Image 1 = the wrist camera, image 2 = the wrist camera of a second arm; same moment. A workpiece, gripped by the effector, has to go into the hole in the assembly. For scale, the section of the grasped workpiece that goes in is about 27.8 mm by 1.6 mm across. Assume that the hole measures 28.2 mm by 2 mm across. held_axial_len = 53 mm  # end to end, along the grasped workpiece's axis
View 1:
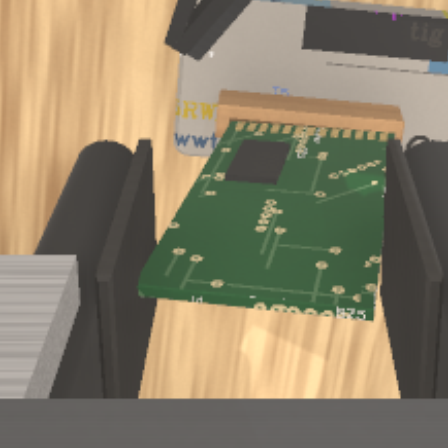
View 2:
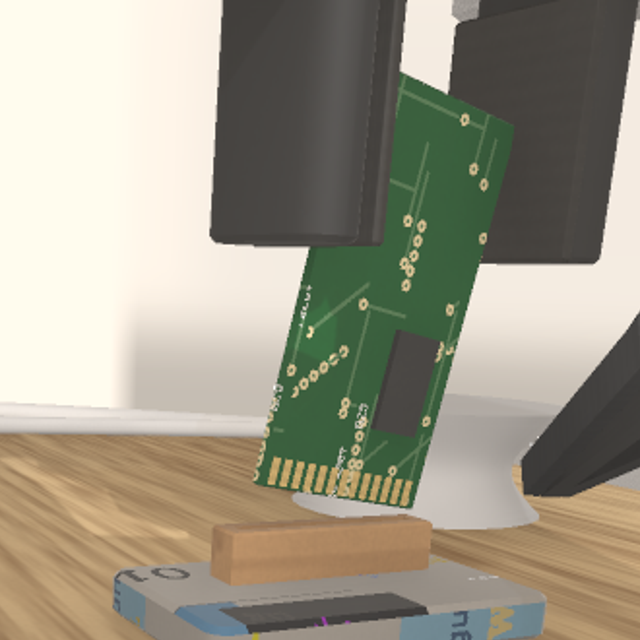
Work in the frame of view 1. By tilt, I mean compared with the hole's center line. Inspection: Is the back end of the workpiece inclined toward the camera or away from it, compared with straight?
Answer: The back end is inclined 5° toward the camera.
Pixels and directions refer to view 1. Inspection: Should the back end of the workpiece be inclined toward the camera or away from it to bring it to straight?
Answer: The back end should be inclined 5° away from the camera.
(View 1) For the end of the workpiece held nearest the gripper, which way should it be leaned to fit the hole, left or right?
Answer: right
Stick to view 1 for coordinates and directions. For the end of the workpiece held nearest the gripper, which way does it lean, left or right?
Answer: left
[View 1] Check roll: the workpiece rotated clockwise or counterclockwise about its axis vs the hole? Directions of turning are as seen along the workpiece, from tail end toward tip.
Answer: counterclockwise
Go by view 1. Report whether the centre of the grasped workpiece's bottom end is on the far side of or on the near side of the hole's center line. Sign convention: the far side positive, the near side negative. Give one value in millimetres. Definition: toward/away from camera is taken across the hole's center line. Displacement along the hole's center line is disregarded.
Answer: -2
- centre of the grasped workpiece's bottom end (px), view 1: (311, 130)
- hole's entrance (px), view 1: (309, 130)
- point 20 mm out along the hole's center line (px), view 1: (315, 187)
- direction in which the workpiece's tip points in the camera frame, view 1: [0.18, -0.27, 0.95]
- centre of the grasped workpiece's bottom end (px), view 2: (336, 497)
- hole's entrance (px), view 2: (326, 522)
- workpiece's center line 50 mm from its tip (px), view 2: (435, 113)
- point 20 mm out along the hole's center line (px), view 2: (337, 376)
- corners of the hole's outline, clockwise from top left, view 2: (233, 526), (403, 516), (412, 519), (240, 529)
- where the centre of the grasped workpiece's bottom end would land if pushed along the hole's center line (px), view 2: (333, 525)
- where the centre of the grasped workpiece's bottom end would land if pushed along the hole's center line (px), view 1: (310, 120)
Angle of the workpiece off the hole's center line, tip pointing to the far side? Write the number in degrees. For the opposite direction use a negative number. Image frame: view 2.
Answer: -4
